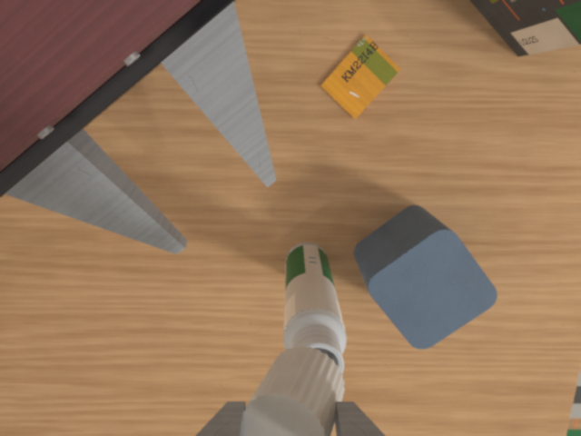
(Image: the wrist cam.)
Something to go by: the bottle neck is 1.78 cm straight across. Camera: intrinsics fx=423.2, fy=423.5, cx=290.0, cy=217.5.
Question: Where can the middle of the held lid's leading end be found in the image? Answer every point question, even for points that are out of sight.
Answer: [307, 380]
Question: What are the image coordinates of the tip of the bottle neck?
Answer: [317, 367]
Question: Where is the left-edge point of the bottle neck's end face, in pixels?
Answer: [291, 368]
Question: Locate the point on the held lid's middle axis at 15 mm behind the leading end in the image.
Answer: [292, 412]
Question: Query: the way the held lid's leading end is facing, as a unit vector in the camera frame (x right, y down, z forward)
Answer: [0.31, -0.23, 0.92]
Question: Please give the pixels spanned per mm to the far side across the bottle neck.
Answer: 2.6
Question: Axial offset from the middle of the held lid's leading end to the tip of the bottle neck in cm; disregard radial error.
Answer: 1.20 cm
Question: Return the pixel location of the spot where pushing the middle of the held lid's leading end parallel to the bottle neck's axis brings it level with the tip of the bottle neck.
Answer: [306, 357]
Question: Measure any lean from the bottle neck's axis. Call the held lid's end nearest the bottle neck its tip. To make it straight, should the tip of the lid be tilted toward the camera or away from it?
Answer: The tip should be tilted 3° toward the camera.
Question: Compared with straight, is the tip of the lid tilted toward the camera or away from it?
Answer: The tip is tilted 3° away from the camera.
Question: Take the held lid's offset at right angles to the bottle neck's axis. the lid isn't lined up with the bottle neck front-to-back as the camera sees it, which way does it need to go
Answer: back, away from the camera
